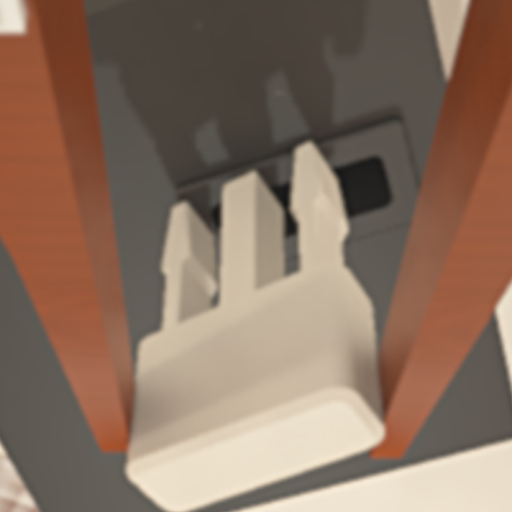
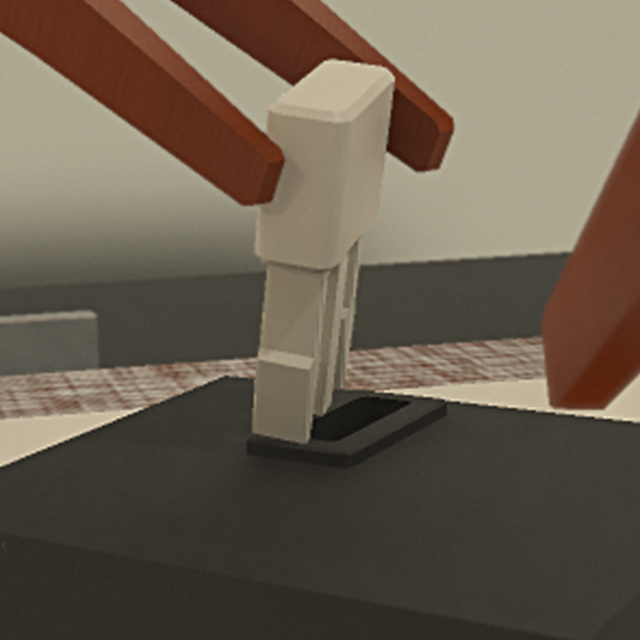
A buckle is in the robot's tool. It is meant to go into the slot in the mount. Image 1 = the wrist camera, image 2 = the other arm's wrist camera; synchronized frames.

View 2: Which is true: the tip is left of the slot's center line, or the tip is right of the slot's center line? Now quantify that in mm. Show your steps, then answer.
Tip at (299, 407), slot at (350, 417)
Gap along the axis ≈ 2.2 mm
Pushed straight in, it lands at (299, 423)
Its miss has a component of 50.2 px left
Scale that way ≈ 7.58 px/mm
Offset = 50.2 / 7.58 = 6.6 mm
Answer: left, 6.6 mm
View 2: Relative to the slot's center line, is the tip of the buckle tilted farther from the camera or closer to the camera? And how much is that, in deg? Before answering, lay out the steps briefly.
If it were straight, the buckle would be seen about 76° from end-on
It's seen about 65° from end-on
Its back end leans 76 - 65 = 11° closer to the camera, so its tip points farther from the camera
Answer: farther, 11°
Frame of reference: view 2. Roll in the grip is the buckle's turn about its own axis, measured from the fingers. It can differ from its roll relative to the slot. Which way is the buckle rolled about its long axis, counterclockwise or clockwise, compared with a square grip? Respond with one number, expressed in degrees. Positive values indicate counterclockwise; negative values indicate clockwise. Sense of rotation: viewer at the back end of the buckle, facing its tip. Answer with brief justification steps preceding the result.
Across its tip, its midline runs from (273, 401) to (326, 412)
Square in the fingers, that would run from (281, 396) to (318, 417)
So it's rolled about 32° counterclockwise
Answer: 32
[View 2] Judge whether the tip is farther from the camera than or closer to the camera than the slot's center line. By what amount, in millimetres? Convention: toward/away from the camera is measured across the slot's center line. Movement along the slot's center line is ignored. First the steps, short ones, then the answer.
View 2: tip at (299, 407), slot at (350, 417)
View 1: tip at (253, 195), slot at (301, 205)
Let g be the gap along the axis, d the offset away from view 2's camera, and s the offset to the right in view 2
s ≈ -6.6 mm
In view 2 it looks 1.4 mm out along the axis: 0.97 g + 0.25 d = 1.4
In view 1 it looks -6.0 mm across the axis (right is positive): 0.83 d + 0.56 s = -6.0
Solving: g = 2.2 mm, d = -2.8 mm
Answer: closer, 2.8 mm
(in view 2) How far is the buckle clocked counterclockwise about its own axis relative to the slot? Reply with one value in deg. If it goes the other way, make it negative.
13
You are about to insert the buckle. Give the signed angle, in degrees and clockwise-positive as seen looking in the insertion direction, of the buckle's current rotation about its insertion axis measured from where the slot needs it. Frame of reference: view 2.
-13°
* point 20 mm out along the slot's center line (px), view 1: (315, 281)
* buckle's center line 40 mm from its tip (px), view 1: (252, 431)
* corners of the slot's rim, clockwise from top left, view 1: (207, 207), (381, 152), (395, 204), (226, 256)
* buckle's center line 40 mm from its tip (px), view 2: (331, 115)
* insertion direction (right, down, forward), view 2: [0.04, 0.98, 0.17]
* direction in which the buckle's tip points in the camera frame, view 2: [-0.05, 0.93, 0.36]
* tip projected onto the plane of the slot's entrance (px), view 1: (252, 188)
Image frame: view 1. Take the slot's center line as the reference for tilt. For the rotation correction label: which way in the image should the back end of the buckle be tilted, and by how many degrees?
Right, 5°
